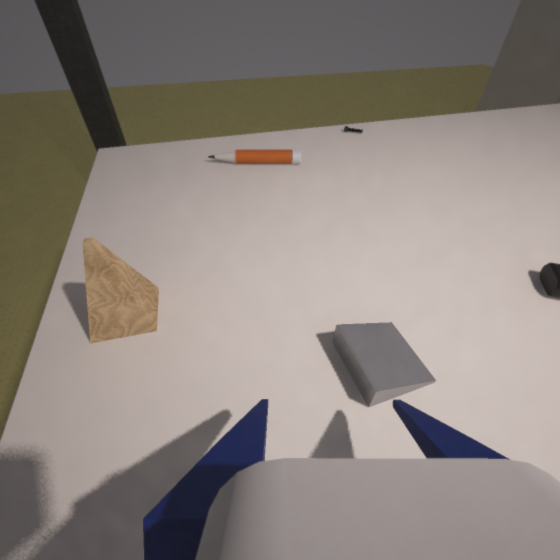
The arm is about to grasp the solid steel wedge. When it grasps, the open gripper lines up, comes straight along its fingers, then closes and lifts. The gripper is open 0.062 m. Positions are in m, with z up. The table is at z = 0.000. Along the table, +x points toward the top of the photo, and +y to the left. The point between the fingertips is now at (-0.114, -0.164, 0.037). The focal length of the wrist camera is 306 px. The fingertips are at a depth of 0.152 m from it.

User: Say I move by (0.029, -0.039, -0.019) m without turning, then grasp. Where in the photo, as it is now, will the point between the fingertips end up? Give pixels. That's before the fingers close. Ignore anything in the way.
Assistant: (385, 369)

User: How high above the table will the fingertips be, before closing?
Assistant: 0.018 m

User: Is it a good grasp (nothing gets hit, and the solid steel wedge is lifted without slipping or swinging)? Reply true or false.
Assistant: false

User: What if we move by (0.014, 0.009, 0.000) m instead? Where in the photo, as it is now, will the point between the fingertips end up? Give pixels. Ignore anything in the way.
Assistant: (310, 376)

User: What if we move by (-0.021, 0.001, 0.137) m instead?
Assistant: (460, 121)
